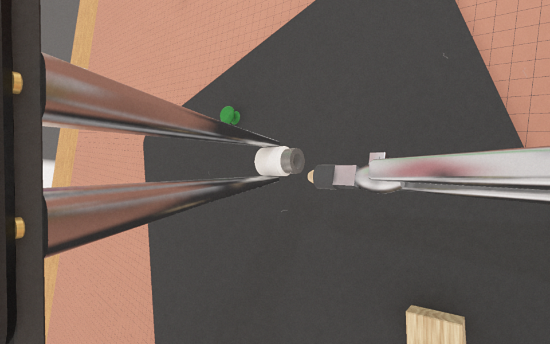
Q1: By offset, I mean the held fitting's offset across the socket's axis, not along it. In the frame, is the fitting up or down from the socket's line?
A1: It's down from the line in the frame.
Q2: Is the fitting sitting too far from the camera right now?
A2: Yes
